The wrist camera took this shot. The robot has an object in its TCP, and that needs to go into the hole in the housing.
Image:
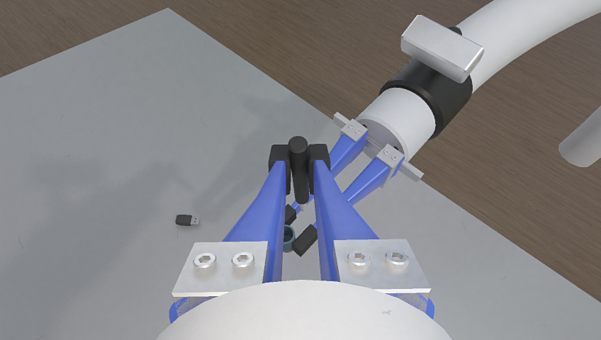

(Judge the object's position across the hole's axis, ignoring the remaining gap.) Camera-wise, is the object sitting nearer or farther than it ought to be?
farther
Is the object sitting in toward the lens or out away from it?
out
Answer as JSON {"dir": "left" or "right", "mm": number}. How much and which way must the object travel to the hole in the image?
{"dir": "left", "mm": 15.0}
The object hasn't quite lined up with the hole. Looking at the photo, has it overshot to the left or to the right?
It has overshot to the right.
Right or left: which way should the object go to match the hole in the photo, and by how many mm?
Left, 15.0 mm
